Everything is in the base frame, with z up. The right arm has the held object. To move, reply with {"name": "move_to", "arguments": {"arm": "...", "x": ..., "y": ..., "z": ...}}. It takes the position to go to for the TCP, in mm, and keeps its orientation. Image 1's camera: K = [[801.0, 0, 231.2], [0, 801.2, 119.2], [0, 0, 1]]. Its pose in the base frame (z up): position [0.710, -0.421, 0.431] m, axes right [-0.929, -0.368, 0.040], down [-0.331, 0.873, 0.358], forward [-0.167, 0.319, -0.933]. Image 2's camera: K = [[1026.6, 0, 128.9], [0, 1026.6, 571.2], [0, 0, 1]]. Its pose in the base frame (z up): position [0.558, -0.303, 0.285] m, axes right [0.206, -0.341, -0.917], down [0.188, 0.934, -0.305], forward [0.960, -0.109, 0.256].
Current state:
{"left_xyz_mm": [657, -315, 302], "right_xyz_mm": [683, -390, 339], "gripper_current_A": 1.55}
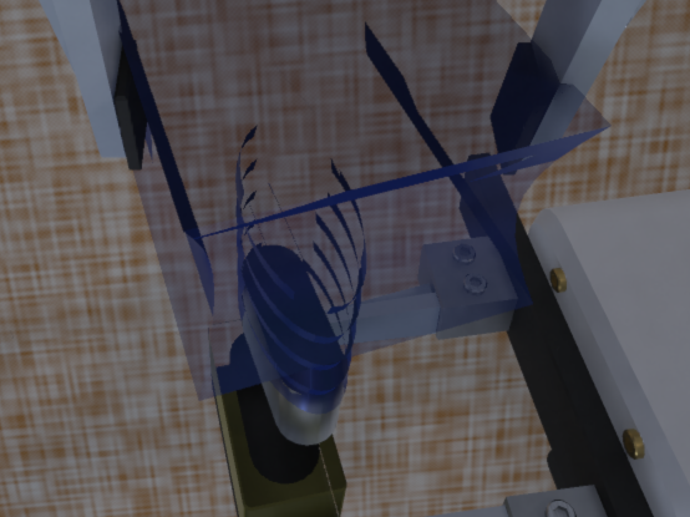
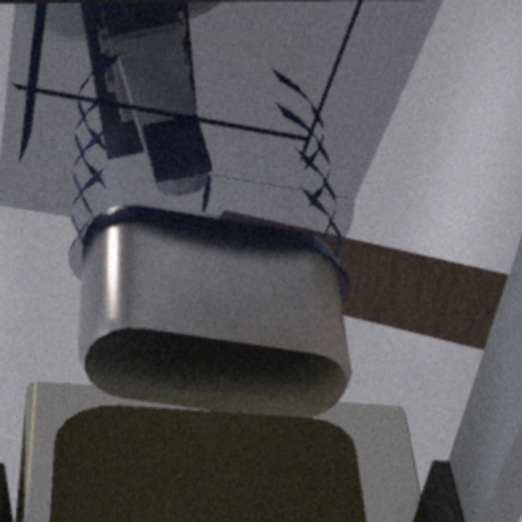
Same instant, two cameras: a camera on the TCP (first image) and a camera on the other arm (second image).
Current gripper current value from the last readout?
1.55 A
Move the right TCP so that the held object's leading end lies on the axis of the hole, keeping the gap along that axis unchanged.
{"name": "move_to", "arguments": {"arm": "right", "x": 685, "y": -388, "z": 340}}
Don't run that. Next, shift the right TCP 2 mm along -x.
{"name": "move_to", "arguments": {"arm": "right", "x": 681, "y": -390, "z": 339}}
